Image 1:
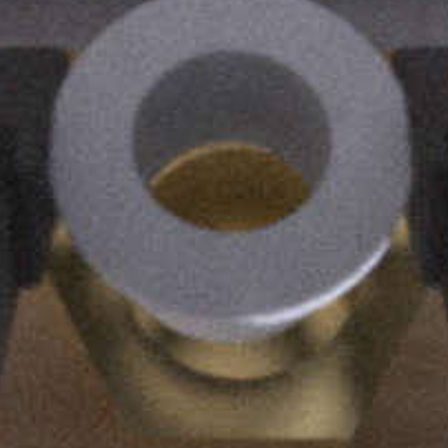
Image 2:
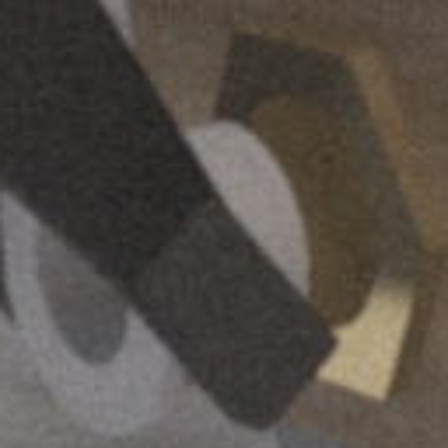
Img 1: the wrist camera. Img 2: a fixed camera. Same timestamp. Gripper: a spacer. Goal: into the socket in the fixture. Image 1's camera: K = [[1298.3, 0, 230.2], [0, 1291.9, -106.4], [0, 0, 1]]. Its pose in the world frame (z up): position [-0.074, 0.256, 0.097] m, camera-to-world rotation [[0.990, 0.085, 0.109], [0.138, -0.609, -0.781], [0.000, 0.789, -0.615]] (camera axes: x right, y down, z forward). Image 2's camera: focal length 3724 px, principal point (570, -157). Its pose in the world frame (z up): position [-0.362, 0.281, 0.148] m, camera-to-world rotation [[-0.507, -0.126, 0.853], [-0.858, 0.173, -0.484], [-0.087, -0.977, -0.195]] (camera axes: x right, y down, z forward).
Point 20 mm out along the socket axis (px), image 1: (241, 162)
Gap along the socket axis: 7.9 mm

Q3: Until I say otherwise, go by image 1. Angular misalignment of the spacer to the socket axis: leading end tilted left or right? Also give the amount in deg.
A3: Left, 1°
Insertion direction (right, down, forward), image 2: [0.78, -0.19, 0.60]
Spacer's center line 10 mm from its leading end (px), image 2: (149, 260)
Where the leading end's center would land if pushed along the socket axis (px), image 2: (313, 214)
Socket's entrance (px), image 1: (240, 256)
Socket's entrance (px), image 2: (307, 212)
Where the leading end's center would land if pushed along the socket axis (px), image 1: (229, 257)
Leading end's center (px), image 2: (242, 235)
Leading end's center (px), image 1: (229, 222)
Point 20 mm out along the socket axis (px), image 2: (125, 267)

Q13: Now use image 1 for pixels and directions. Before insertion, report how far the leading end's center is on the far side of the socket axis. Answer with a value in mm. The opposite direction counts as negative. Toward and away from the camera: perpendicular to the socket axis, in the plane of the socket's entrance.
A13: 0.0

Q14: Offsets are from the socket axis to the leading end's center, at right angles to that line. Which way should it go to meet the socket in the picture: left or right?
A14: Right

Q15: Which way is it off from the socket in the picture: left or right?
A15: Left
